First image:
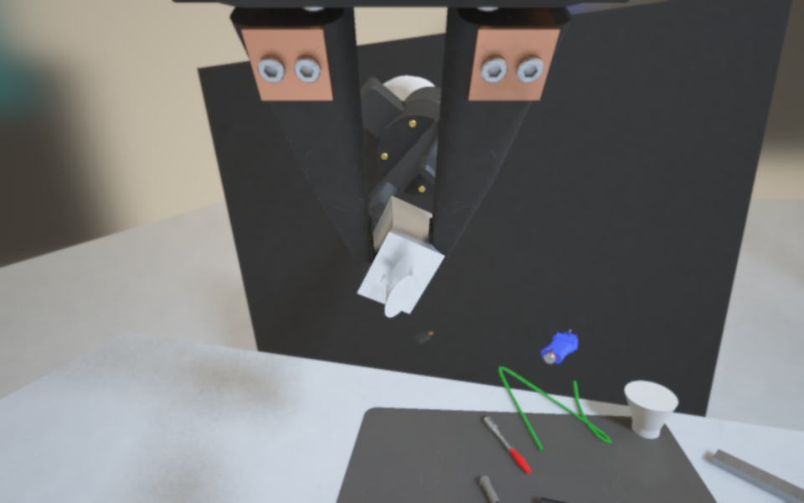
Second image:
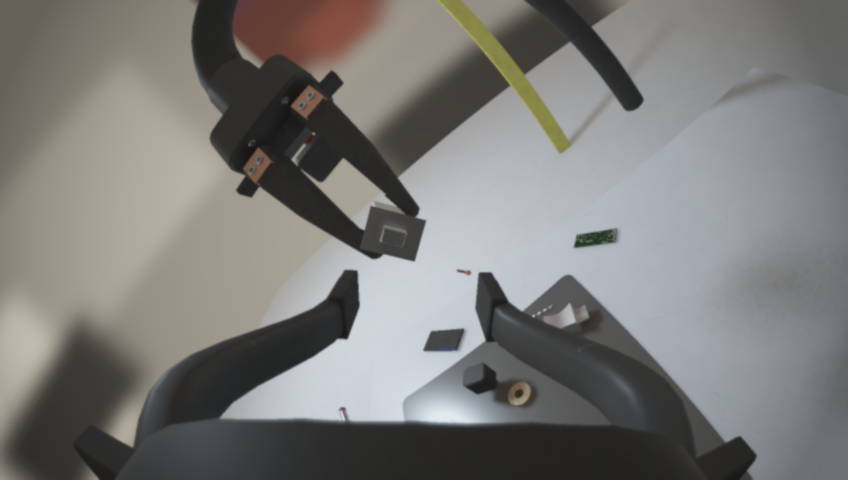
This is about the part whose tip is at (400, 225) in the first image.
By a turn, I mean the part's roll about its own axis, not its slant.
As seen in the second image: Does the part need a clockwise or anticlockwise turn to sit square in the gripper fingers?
clockwise
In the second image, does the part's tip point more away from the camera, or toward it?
toward
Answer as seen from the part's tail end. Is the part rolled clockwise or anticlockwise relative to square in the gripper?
clockwise
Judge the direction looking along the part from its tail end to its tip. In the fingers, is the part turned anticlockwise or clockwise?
clockwise
